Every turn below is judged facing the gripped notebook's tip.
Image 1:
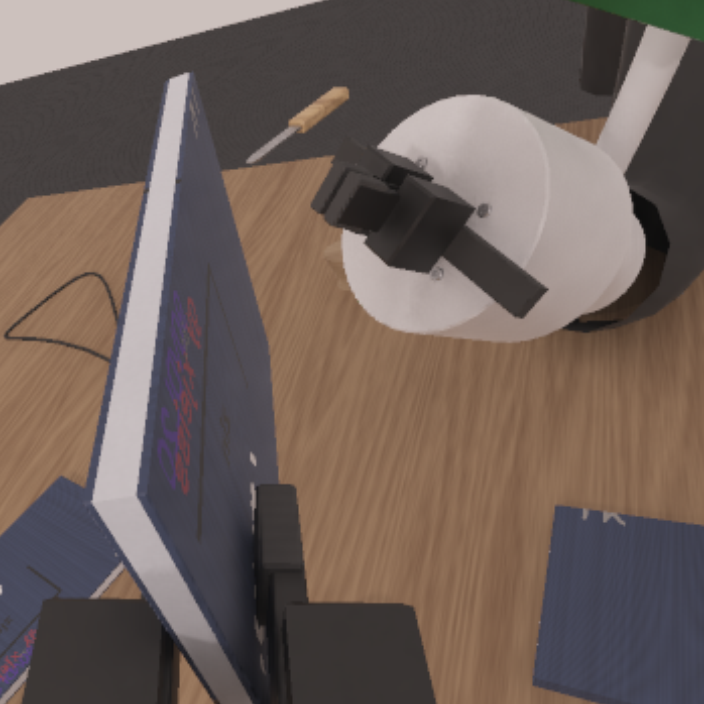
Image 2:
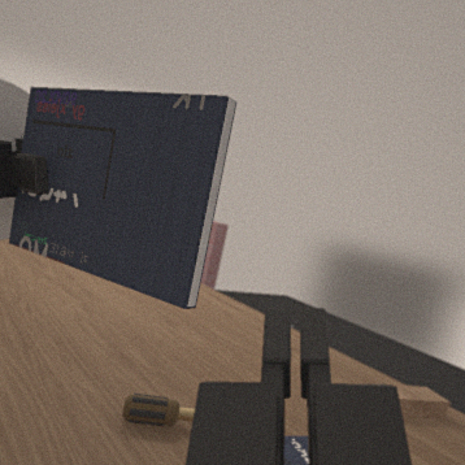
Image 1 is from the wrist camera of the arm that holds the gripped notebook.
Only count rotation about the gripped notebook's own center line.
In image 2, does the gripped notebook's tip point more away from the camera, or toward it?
Toward

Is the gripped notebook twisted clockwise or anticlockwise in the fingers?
Clockwise
